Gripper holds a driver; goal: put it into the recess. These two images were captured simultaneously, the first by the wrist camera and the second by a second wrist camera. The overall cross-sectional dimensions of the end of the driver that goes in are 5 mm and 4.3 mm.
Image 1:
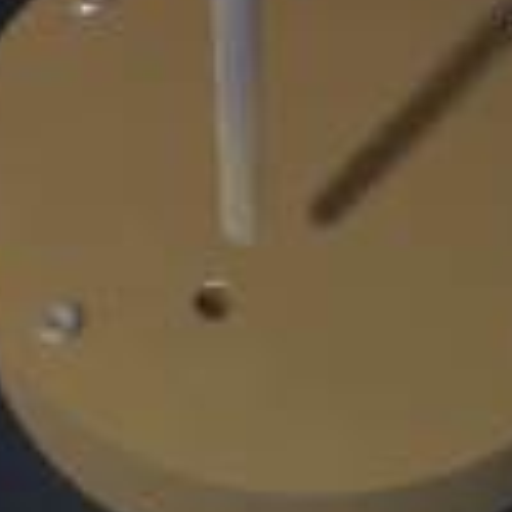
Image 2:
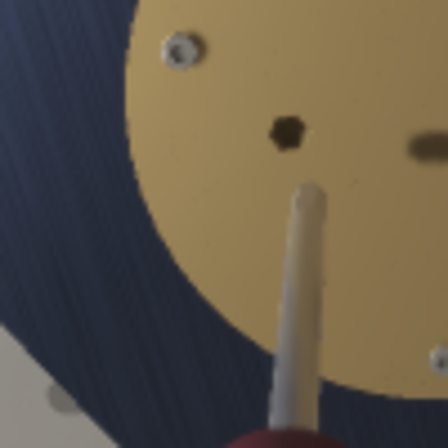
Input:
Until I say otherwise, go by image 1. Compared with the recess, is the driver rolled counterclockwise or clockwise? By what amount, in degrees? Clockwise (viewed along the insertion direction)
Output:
Unclear from this view: somewhere between 6° clockwise and 27° counterclockwise. I'd look again from closer, or from another side.
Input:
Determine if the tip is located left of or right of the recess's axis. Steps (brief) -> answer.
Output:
Tip at (242, 227), recess at (214, 300)
Gap along the axis ≈ 18.8 mm
Pushed straight in, it lands at (243, 301)
Its miss has a component of 29.8 px right
Scale that way ≈ 7.53 px/mm
Offset = 29.8 / 7.53 = 4.0 mm
So: Right
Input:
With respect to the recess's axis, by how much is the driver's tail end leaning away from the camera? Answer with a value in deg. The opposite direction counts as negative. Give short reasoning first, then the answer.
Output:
Tip at (242, 227)
30 mm back along its center line: (240, 97)
If it were straight, that would be at (240, 82)
The difference has a component of 15.4 px closer to the camera
At about 7.48 px/mm, that's 15.4 / 7.48 = 2.1 mm
Its tail end leans asin(2.1 / 30) = 4° that way, so its tip points farther from the camera
So: -4
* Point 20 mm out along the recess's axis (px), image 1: (210, 221)
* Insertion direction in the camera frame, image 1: [0.03, 0.54, 0.84]
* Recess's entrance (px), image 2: (290, 133)
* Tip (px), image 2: (309, 195)
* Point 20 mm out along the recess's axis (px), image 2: (292, 177)
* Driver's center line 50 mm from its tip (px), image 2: (297, 372)
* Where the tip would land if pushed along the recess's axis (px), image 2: (306, 153)
